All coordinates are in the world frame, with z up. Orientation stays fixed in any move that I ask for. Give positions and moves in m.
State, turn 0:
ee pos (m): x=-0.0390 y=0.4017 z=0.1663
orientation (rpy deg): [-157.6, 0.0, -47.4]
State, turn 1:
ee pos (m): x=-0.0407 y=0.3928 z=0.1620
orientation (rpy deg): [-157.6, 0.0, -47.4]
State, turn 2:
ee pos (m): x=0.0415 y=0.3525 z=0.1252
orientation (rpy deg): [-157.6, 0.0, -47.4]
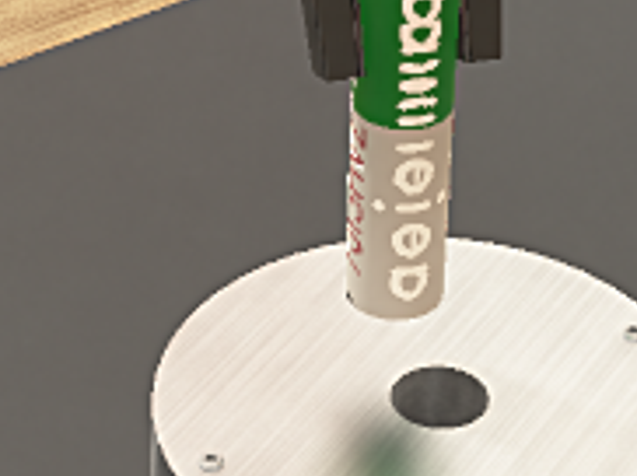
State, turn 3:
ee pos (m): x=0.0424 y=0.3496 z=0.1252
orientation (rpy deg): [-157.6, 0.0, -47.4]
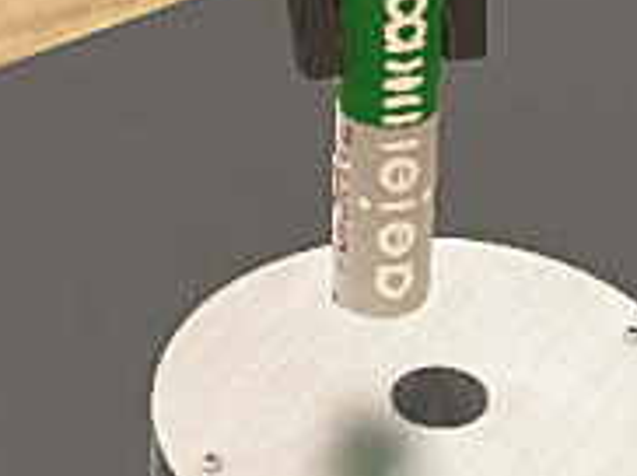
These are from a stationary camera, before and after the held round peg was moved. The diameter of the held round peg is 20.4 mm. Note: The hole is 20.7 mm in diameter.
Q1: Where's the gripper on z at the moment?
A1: 0.1252
